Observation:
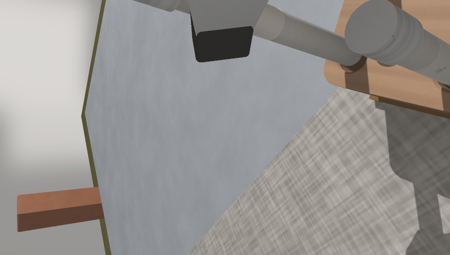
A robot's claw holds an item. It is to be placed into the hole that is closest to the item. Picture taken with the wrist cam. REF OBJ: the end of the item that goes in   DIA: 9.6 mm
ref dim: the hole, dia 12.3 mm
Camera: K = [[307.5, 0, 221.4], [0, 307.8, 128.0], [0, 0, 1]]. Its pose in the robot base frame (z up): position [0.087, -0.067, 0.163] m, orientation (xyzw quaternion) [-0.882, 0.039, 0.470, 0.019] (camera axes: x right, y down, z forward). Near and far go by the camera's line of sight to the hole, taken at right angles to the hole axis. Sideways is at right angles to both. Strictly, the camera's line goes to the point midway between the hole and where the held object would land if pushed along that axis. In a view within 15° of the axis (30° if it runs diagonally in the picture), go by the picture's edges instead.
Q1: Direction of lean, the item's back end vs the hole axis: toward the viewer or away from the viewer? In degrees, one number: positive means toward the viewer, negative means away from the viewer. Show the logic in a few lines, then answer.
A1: If it were straight, the item would be seen about 36° from end-on
It's seen about 34° from end-on
Its back end leans 36 - 34 = 2° toward the viewer, so its leading end points away from the viewer
=> 2
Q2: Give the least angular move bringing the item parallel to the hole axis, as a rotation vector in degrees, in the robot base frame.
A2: [-1, -2, 0]
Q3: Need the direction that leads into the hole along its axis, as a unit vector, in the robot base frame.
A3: [-0.03, -0.08, -1.00]
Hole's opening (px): x=351, y=56
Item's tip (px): x=351, y=54
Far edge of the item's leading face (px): x=343, y=51
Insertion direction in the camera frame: [0.81, 0.08, 0.58]
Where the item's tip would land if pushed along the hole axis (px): x=354, y=55
